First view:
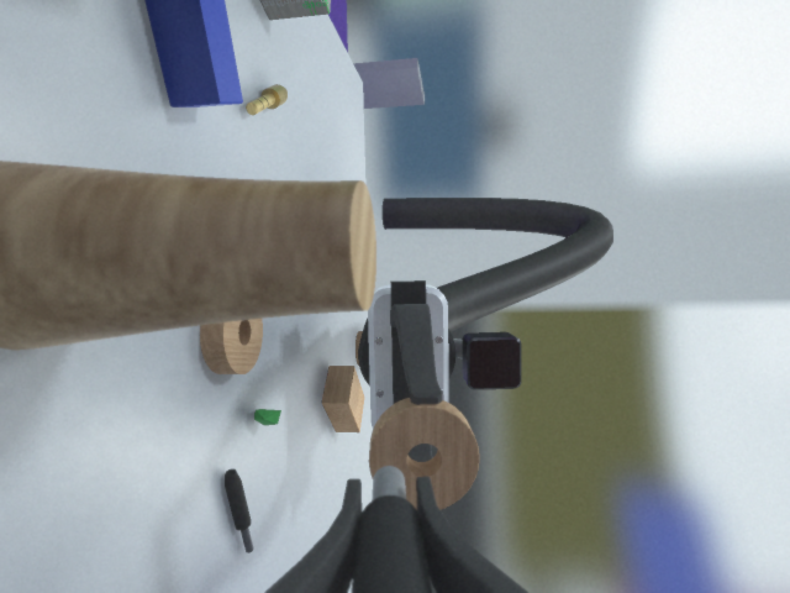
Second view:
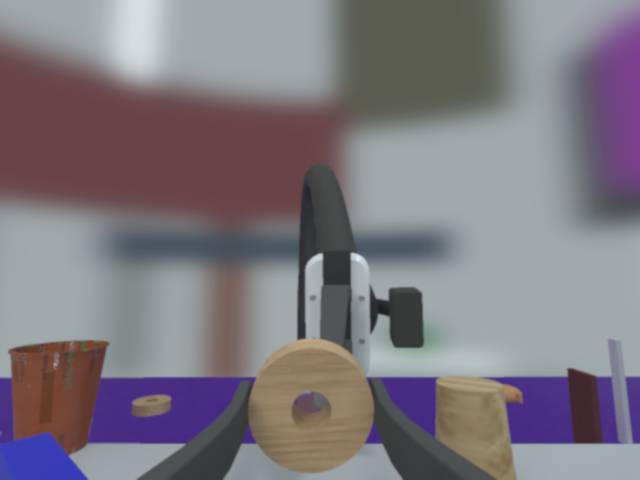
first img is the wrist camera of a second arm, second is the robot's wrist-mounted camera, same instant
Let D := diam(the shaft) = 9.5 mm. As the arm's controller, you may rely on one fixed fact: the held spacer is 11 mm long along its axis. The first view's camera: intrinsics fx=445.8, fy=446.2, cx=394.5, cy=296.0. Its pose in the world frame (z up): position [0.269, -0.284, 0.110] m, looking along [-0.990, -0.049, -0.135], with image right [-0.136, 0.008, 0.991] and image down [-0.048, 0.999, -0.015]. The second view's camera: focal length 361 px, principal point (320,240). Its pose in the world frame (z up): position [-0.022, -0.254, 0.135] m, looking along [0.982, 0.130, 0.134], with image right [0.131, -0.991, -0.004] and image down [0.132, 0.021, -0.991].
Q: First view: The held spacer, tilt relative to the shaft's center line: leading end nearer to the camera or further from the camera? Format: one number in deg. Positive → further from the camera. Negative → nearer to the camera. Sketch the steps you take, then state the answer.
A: Leading end at (424,460)
10 mm back along its center line: (422,447)
If it were straight, that would be at (422,450)
The difference has a component of 2.8 px nearer to the camera
At about 2.64 px/mm, that's 2.8 / 2.64 = 1.1 mm
Its tail end leans asin(1.1 / 10) = 6° that way, so its leading end points further from the camera
Answer: 6
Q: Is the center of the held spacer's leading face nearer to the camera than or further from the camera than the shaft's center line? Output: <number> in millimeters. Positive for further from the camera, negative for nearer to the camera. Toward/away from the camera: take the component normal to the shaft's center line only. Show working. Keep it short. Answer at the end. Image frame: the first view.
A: The first view: leading end at (424,460), shaft at (388,481)
The second view: leading end at (311,395), shaft at (324,399)
Let g be the gap along the axis, d the offset away from the first view's camera, and s the offset to the right in the first view
s ≈ 12.4 mm
In the first view it looks 6.7 mm out along the axis: 0.39 g - 0.92 d + 0.1 s = 6.7
In the second view it looks -0.5 mm out along the axis: 0.43 g + 0.03 d - 0.9 s = -0.5
Solving: g = 24.5 mm, d = 4.4 mm
Answer: 4.4
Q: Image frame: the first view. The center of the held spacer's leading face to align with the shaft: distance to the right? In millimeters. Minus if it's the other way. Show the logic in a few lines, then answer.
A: Leading end at (424,460), shaft at (388,481)
Gap along the axis ≈ 24.6 mm
Pushed straight on, it lands at (431,490)
Its miss has a component of 41.3 px to the right
Scale that way ≈ 3.33 px/mm
Offset = 41.3 / 3.33 = 12.4 mm
Answer: -12.4
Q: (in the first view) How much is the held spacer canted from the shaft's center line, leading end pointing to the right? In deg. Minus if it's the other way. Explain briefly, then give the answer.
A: Leading end at (424,460)
10 mm back along its center line: (422,447)
If it were straight, that would be at (422,450)
The difference has a component of 0.4 px to the right
At about 2.64 px/mm, that's 0.4 / 2.64 = 0.2 mm
Its tail end leans asin(0.2 / 10) = 1° that way, so its leading end points to the left
Answer: -1
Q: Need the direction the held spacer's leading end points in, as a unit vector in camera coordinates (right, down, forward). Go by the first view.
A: [0.02, 0.11, -0.99]
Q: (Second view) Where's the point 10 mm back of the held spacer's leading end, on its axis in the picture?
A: (311,409)
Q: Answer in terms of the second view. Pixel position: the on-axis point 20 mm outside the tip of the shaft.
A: (321,425)
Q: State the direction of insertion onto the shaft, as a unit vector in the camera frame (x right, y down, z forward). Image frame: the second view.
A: [0.08, -0.03, 1.00]
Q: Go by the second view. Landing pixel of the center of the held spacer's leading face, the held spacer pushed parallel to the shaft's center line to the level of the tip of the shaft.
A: (317,368)
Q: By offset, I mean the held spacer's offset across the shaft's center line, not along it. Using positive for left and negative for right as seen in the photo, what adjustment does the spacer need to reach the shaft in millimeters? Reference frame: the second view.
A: -5.3 mm
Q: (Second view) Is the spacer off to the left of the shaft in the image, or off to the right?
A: It's off to the left.
